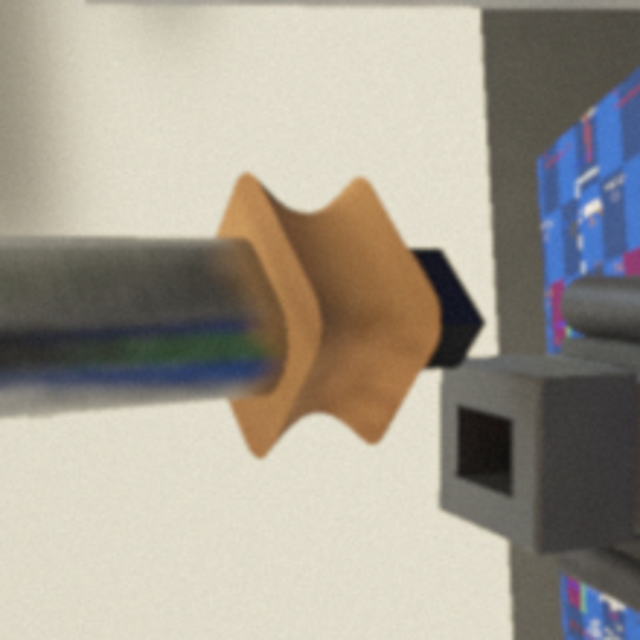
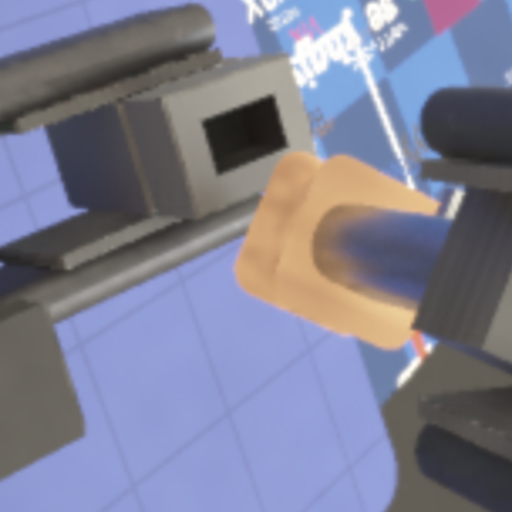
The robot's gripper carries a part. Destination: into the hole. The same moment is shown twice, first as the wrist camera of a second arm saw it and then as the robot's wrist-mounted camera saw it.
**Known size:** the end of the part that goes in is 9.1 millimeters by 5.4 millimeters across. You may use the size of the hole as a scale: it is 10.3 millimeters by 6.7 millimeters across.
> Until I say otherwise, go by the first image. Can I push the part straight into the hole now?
No. Tilt the part's back end 7 degrees away from the camera, pivoting on its tip. Roll it 43 degrees counterclockwise, as seen from its back end. Shift the part 12 mm down in the image and 2 mm away from the camera. Then guide it straight in.
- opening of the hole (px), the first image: [483, 449]
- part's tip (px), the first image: [453, 307]
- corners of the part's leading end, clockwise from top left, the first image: [444, 250], [487, 322], [462, 364], [421, 292]
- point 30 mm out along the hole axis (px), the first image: [130, 477]
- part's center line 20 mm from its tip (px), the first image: [233, 316]
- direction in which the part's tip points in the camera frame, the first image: [0.80, -0.03, 0.60]
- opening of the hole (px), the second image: [245, 134]
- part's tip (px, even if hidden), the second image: [288, 237]
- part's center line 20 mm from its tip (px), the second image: [373, 254]
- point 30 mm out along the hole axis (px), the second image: [406, 133]
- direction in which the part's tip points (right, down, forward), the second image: [-0.48, -0.04, 0.88]
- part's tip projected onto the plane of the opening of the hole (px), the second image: [273, 235]
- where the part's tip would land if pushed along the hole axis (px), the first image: [487, 306]
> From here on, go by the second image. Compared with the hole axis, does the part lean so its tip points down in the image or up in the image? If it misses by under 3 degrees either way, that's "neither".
neither
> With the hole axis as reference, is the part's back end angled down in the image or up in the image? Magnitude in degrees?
2 degrees down
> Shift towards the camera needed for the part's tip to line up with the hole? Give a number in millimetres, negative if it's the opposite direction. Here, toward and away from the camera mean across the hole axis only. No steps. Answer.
5
